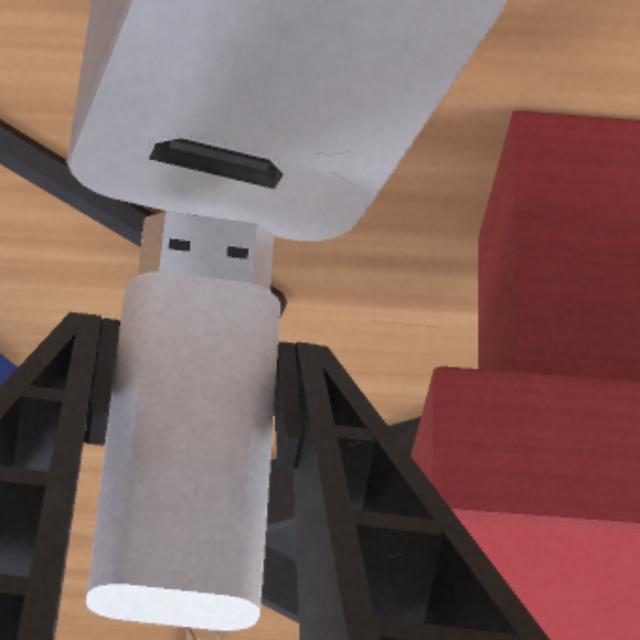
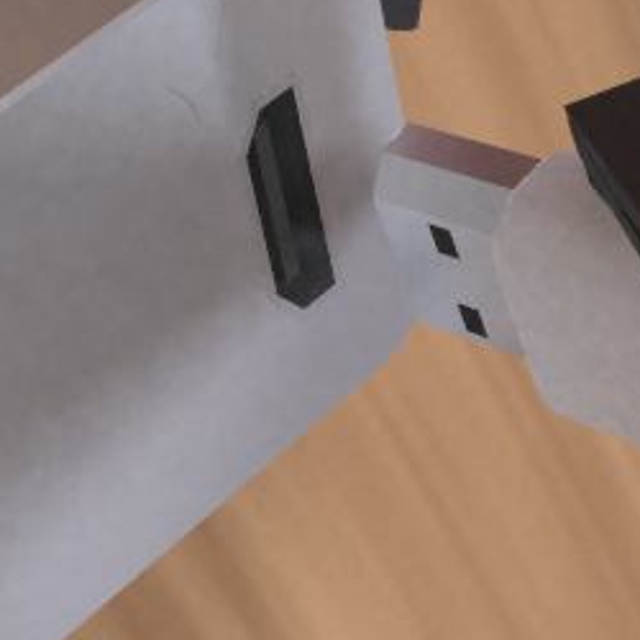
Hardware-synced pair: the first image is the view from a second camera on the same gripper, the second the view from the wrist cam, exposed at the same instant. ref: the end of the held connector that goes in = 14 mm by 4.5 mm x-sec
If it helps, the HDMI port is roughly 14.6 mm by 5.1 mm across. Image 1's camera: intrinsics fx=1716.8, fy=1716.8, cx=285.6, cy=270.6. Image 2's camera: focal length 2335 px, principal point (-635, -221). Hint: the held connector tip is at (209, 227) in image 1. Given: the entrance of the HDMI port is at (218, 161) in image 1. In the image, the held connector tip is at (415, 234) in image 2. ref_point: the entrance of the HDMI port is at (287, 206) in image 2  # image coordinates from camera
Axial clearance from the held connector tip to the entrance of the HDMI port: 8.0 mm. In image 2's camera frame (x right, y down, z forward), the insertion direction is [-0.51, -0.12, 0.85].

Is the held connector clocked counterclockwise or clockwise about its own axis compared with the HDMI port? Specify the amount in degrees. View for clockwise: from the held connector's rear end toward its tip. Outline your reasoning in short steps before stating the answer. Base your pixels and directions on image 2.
Across its tip, its midline runs from (392, 259) to (437, 210)
Matched to the HDMI port, that would run from (391, 254) to (438, 215)
So it's rolled about 10° counterclockwise
Answer: 10° counterclockwise
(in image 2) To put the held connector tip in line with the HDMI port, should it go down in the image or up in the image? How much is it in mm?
0.7 mm down
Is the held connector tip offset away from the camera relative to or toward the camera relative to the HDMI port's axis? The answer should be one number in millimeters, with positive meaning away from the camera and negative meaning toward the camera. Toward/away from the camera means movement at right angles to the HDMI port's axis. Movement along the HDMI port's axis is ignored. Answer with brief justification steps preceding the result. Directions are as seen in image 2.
Image 2: tip at (415, 234), HDMI port at (287, 206)
Image 1: tip at (209, 227), HDMI port at (218, 161)
Let g be the gap along the axis, d the offset away from image 2's camera, and s the offset downward in image 2
s ≈ -0.7 mm
In image 2 it looks 7.1 mm out along the axis: 0.82 g + 0.58 d = 7.1
In image 1 it looks -0.3 mm across the axis (right is positive): -0.82 d - 0.57 s = -0.3
Solving: g = 8.1 mm, d = 0.9 mm
Answer: 0.9
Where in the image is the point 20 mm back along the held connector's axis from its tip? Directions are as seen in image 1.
(193, 390)
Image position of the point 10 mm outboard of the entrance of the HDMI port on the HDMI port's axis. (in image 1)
(211, 237)
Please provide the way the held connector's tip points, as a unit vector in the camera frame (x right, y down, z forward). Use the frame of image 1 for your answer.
[0.05, -0.84, 0.54]
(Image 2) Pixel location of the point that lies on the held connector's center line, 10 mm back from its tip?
(575, 286)
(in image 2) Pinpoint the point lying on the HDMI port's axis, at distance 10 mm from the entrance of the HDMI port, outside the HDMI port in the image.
(433, 253)
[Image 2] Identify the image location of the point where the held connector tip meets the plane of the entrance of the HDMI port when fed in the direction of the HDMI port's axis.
(299, 198)
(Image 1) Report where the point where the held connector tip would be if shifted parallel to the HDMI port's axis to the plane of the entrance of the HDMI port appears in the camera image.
(215, 166)
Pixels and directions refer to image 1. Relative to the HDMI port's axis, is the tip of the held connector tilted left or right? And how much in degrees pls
0°
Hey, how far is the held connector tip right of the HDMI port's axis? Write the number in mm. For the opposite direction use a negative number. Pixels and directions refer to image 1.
-0.3
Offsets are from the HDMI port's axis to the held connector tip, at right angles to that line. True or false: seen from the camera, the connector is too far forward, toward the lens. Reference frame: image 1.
False
